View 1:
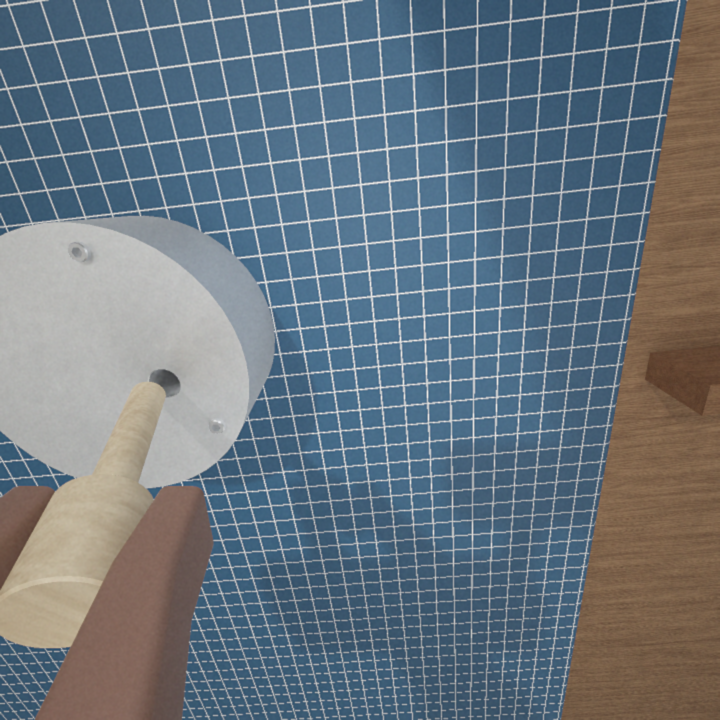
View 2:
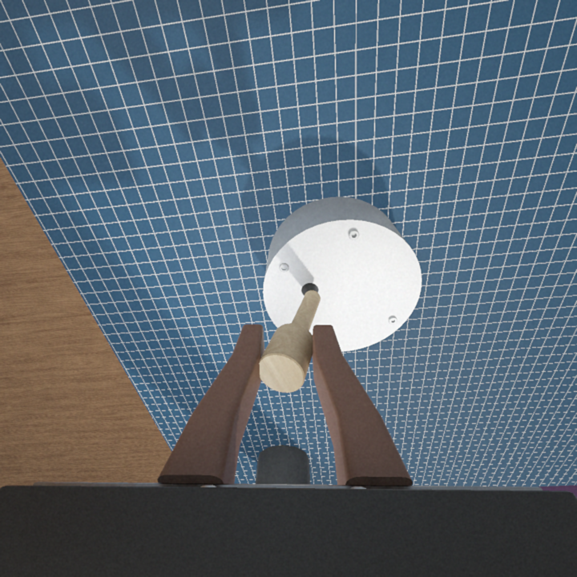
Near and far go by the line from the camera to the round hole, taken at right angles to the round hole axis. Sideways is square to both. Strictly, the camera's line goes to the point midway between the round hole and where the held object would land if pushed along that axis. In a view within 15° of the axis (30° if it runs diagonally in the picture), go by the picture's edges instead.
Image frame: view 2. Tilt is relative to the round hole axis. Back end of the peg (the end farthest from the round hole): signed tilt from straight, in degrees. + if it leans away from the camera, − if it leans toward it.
-8°

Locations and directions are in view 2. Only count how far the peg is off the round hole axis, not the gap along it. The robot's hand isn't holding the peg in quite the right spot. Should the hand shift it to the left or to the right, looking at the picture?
It should shift it to the left.

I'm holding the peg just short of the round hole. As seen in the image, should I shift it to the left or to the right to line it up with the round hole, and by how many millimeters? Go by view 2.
To the left, 1.1 mm

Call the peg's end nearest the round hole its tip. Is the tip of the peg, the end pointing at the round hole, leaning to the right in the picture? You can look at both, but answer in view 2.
Yes
